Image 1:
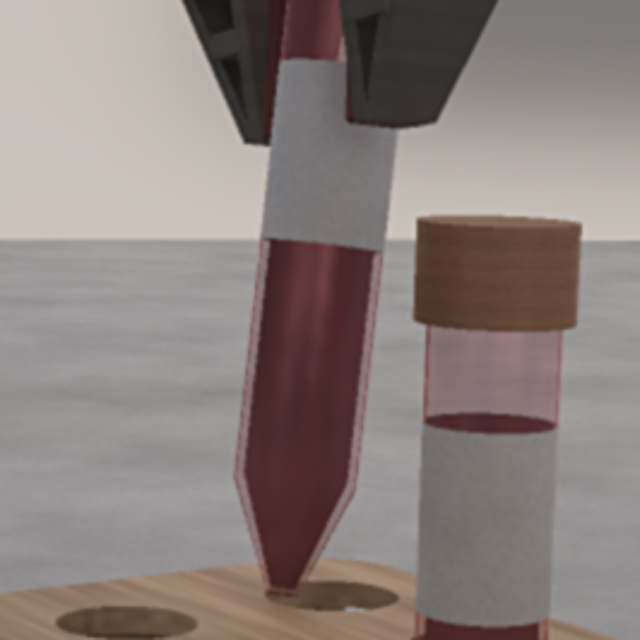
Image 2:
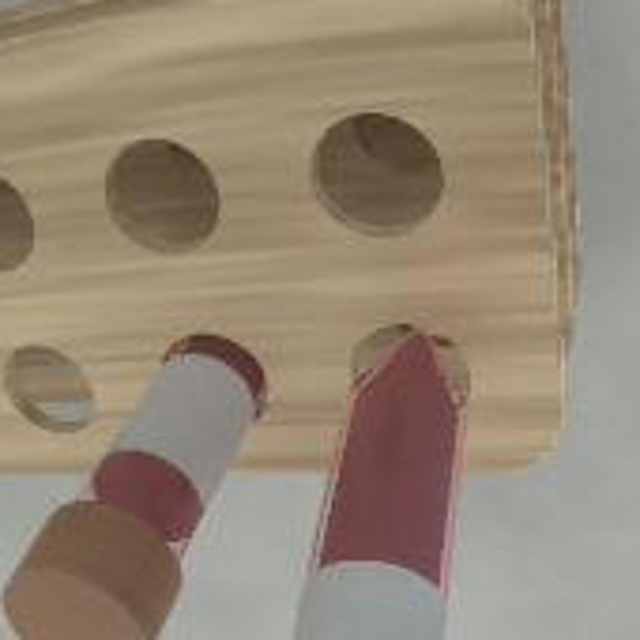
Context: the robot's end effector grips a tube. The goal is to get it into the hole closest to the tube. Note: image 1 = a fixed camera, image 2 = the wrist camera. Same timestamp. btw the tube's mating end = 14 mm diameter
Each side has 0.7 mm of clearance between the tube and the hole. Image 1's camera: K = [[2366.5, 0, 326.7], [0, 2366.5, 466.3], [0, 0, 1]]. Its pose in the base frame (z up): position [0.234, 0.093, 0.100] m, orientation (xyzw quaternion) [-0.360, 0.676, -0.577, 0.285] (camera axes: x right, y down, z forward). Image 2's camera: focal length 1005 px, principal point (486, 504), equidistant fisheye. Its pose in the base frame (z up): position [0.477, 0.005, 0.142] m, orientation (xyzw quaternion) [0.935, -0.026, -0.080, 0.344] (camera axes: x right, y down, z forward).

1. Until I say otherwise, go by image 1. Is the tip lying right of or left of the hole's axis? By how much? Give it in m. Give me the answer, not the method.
0.0056 m left

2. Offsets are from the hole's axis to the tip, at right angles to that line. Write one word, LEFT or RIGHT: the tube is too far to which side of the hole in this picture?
LEFT

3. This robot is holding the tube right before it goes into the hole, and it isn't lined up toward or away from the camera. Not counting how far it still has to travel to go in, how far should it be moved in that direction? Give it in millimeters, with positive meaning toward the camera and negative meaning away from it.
-1.5 mm

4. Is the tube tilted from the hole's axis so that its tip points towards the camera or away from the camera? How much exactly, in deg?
7° towards

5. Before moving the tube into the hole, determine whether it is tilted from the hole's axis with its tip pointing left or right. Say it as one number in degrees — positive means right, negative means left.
-5

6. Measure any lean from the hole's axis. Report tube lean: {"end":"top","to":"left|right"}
{"end":"top","to":"right"}
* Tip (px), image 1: (282, 594)
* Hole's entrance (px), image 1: (331, 595)
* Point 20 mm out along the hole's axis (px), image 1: (336, 422)
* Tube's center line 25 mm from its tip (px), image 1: (307, 374)
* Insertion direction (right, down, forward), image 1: [-0.03, 0.98, 0.17]
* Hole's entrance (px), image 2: (410, 376)
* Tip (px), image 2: (419, 340)
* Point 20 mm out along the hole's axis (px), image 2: (375, 476)
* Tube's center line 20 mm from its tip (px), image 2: (398, 458)
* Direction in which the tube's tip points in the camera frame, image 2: [0.06, -0.75, 0.66]
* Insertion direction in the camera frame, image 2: [0.13, -0.65, 0.75]
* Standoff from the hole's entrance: 0.0004 m
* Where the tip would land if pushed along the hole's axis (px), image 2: (419, 339)
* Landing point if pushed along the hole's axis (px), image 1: (282, 597)
